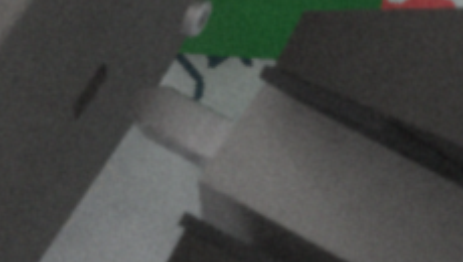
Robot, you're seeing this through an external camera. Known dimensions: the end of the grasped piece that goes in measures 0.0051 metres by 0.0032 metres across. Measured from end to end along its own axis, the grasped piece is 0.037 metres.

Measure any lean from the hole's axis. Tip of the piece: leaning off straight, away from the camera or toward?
Away
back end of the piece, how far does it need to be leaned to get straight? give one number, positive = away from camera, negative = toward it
+2°
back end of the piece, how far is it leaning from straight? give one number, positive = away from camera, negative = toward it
-2°
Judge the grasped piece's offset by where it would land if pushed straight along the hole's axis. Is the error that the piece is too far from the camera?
Yes
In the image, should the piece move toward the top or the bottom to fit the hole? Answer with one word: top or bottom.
bottom
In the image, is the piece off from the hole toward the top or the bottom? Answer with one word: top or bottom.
top
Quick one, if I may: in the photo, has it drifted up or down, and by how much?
Up, 1.4 mm
